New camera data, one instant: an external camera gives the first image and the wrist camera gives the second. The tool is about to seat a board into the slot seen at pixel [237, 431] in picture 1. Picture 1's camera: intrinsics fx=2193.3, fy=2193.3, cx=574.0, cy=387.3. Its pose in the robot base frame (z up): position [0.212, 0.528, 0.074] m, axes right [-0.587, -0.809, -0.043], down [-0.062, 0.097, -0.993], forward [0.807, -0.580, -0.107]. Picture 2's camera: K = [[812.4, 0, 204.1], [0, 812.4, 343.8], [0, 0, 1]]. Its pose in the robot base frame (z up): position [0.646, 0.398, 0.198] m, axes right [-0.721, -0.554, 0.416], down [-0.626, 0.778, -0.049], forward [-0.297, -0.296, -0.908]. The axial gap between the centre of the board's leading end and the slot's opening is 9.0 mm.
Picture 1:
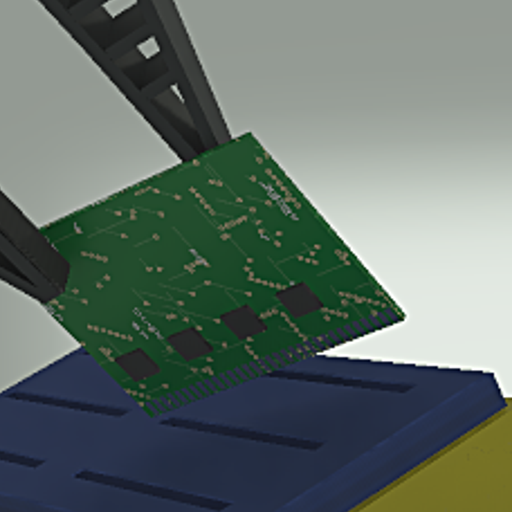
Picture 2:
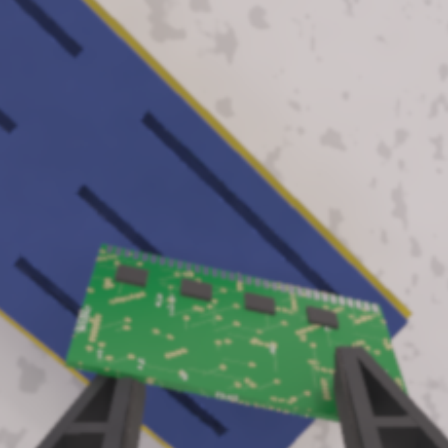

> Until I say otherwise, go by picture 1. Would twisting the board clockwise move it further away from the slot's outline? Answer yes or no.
No
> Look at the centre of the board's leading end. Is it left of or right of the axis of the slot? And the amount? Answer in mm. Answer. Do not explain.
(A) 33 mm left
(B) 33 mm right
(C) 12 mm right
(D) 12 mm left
C
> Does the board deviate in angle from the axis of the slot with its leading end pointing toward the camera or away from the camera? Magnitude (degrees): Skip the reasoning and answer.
11° away
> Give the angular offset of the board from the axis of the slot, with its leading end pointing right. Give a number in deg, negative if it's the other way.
16
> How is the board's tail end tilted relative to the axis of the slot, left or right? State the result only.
Left
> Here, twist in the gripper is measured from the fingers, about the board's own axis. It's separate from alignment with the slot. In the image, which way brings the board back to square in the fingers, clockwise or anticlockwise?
anticlockwise
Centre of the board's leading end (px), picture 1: (274, 368)
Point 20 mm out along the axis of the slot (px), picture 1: (195, 342)
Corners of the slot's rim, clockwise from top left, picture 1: (158, 422), (169, 415), (326, 441), (314, 449)
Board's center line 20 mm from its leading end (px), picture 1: (210, 298)
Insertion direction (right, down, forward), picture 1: [0.36, 0.87, 0.33]
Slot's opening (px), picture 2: (186, 284)
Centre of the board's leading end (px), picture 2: (242, 277)
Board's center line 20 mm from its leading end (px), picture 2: (243, 321)
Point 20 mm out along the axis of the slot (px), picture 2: (199, 302)
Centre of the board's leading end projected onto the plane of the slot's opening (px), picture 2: (234, 270)
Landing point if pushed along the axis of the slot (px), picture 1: (293, 408)
